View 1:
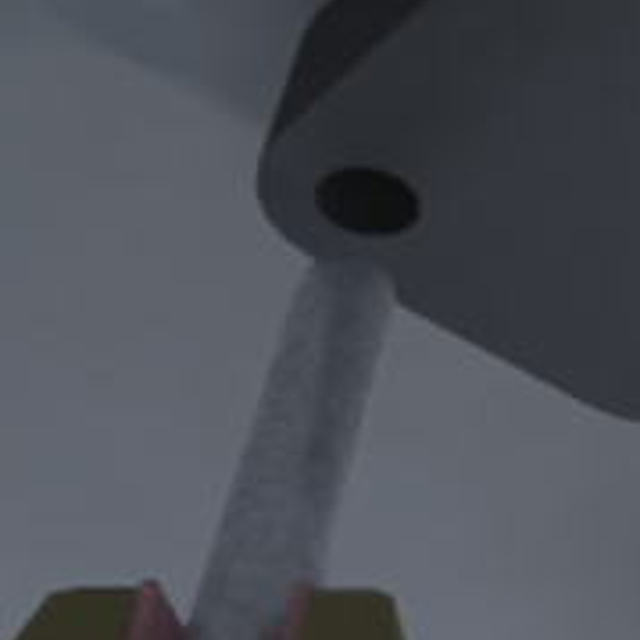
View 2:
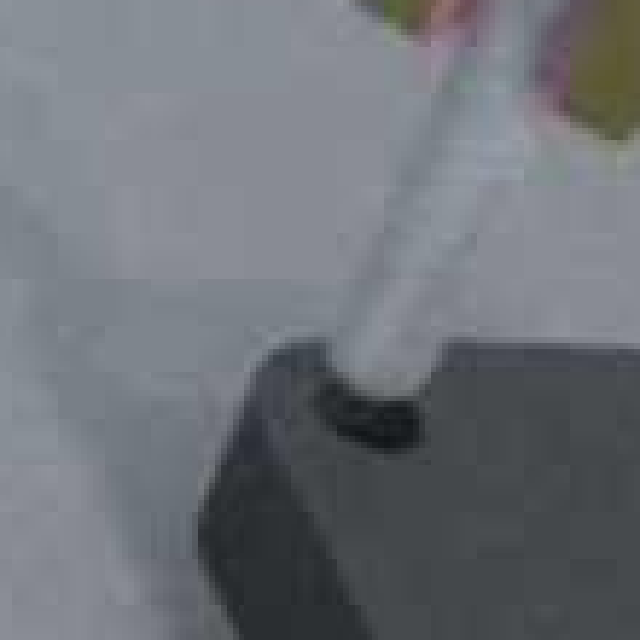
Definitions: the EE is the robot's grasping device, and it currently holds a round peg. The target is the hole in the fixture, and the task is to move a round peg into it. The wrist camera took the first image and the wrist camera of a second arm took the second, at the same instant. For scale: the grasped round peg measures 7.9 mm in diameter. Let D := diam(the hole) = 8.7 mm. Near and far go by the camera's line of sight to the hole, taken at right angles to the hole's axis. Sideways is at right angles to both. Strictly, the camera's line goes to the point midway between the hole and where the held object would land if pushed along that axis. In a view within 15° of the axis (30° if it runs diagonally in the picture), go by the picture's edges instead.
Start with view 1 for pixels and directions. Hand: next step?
Tilt the round peg's back end 3 degrees to the far side, pivoting on its tip. Move the round peg 2.9 mm to the near side. Then guide it straight in.
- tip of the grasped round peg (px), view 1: (354, 264)
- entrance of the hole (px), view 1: (367, 202)
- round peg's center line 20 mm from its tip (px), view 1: (290, 488)
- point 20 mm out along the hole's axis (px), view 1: (310, 422)
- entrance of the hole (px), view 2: (369, 415)
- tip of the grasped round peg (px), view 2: (364, 386)
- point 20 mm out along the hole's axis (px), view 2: (459, 210)
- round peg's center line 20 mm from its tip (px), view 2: (461, 170)
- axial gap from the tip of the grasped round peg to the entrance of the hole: 4.1 mm
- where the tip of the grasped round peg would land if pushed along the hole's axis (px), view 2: (346, 427)
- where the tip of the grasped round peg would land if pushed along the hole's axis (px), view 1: (364, 224)
